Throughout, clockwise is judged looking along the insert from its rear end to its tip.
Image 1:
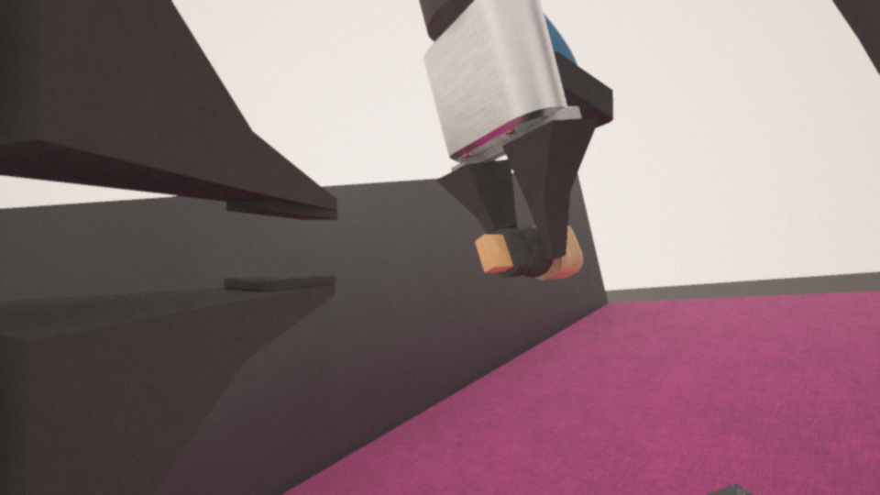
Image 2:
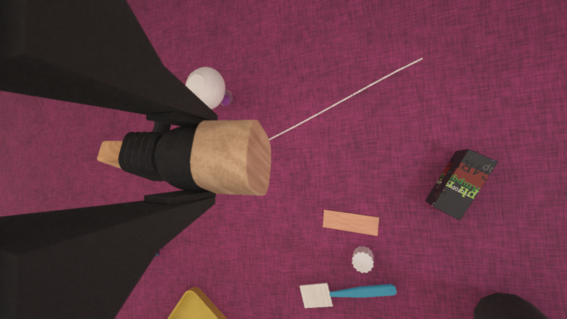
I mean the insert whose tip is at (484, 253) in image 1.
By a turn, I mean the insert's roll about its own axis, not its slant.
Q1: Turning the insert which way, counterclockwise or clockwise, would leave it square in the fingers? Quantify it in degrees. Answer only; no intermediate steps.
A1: counterclockwise, 17°
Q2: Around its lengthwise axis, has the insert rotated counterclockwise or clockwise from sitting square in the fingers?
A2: clockwise
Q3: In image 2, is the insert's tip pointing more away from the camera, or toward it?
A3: away
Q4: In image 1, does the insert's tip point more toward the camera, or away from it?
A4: toward
